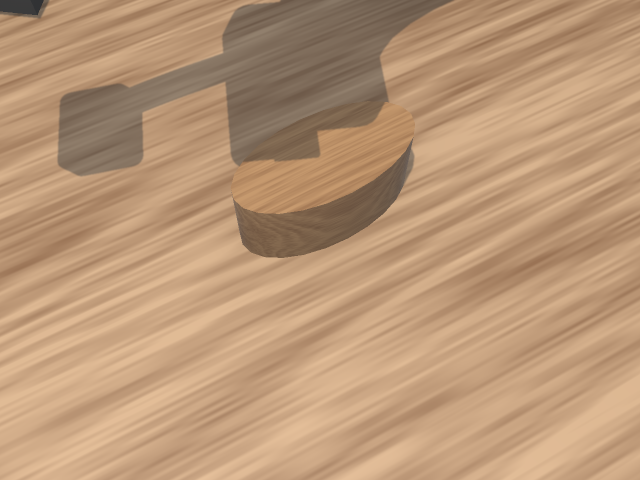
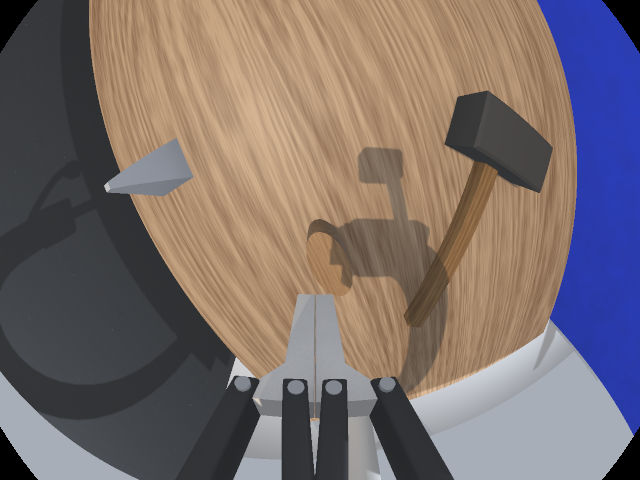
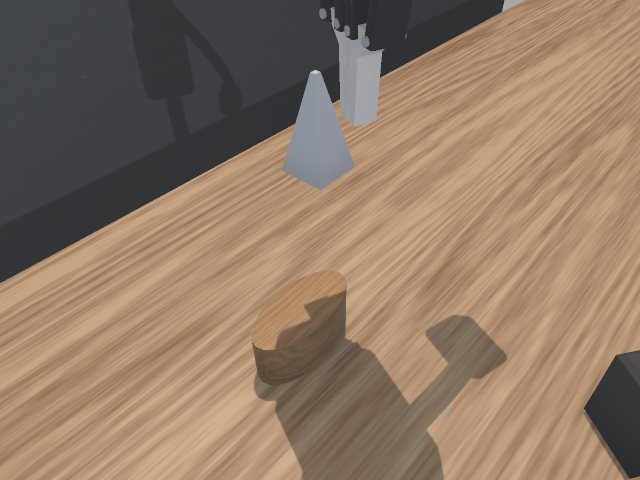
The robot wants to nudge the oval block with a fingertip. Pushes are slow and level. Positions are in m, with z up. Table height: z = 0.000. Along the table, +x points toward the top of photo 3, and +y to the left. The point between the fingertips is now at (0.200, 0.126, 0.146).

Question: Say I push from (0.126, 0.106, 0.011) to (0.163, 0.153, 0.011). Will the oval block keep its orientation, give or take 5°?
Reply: Yes.
